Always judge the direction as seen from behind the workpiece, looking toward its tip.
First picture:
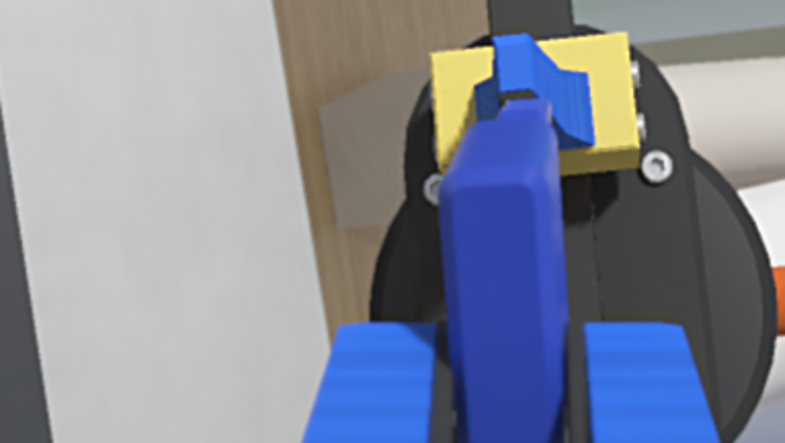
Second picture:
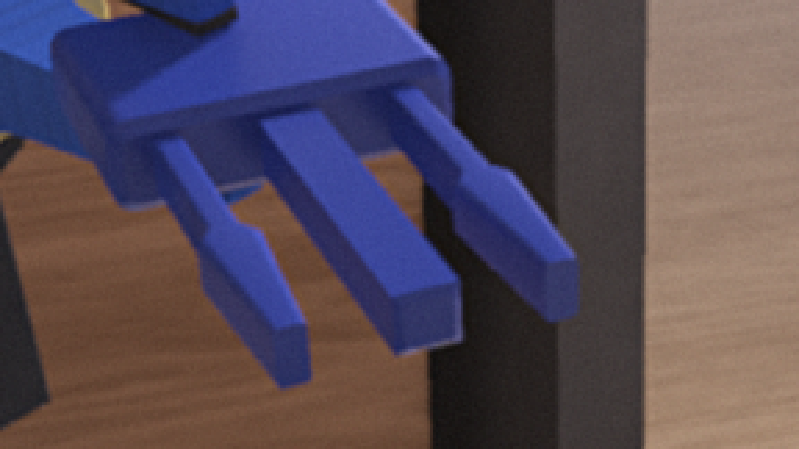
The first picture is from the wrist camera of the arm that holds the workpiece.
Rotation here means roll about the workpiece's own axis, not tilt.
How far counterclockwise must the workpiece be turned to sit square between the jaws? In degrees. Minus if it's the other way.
-4

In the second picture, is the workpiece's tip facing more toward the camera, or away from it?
Toward
